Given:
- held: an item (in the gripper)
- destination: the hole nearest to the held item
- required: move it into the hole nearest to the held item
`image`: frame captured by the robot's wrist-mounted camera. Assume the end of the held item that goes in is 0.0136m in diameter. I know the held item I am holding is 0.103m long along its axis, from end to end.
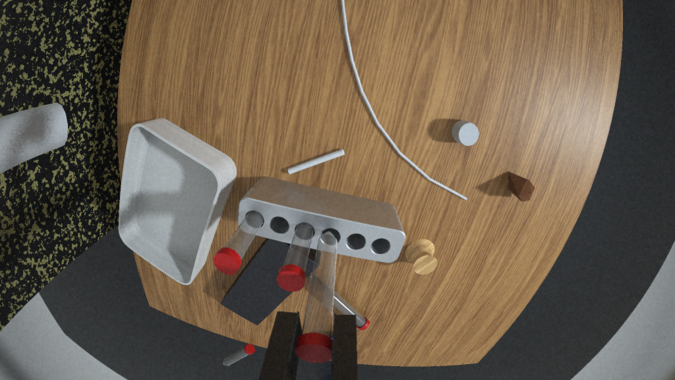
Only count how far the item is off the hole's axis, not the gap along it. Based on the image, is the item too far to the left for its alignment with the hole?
Yes
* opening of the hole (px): (330, 236)
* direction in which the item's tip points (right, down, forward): [0.03, -0.35, 0.94]
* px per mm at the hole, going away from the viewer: 1.1
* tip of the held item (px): (328, 233)
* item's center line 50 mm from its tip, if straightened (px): (323, 277)
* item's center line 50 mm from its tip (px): (323, 277)
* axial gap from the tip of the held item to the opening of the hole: 1.8 mm
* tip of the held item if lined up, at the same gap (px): (330, 238)
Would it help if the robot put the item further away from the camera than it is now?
Yes
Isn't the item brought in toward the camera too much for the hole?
Yes
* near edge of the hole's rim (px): (331, 228)
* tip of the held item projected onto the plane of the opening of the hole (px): (329, 232)
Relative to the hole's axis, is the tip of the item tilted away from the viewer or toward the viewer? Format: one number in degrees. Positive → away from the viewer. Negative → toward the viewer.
0.0
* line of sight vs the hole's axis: 32.5°
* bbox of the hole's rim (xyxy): [320, 228, 340, 245]
